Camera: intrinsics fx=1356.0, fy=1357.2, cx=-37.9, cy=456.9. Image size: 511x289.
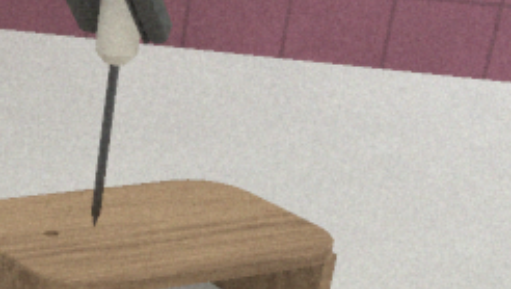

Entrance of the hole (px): (50, 233)
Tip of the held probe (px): (94, 226)
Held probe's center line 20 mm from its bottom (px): (107, 118)
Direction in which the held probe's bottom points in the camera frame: [-0.08, 0.89, 0.45]
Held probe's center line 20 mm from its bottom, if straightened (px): (106, 119)
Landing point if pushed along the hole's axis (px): (92, 240)
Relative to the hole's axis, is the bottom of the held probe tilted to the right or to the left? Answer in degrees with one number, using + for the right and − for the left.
-0.8
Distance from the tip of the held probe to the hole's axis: 8 mm
